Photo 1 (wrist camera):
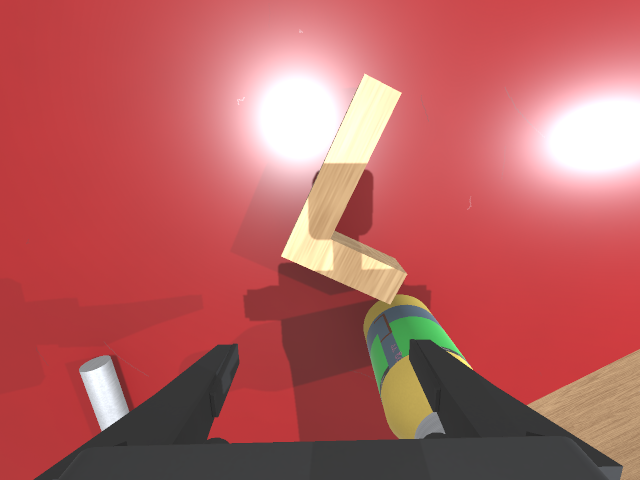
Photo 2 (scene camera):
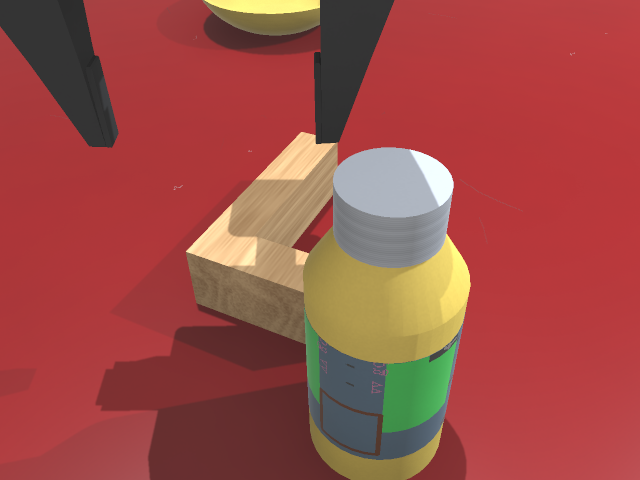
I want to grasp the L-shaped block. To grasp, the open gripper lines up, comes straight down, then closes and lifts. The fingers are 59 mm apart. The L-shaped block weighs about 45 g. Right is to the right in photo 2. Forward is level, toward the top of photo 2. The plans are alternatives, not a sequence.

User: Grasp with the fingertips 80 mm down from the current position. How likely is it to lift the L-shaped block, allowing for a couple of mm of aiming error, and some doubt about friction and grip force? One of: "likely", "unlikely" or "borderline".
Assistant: unlikely

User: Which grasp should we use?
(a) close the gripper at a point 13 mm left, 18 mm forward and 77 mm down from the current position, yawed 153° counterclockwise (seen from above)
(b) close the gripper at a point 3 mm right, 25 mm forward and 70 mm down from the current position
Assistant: (b)

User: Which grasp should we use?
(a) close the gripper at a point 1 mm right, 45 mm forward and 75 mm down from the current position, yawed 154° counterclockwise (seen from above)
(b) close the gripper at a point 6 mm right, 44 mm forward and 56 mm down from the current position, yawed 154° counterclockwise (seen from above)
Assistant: (a)

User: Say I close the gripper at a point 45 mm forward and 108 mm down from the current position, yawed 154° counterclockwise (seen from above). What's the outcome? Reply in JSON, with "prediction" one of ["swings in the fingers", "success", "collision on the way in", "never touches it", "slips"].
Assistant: {"prediction": "collision on the way in"}

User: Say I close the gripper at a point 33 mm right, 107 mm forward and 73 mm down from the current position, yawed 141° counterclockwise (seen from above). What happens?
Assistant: The fingers miss it, and close on air.
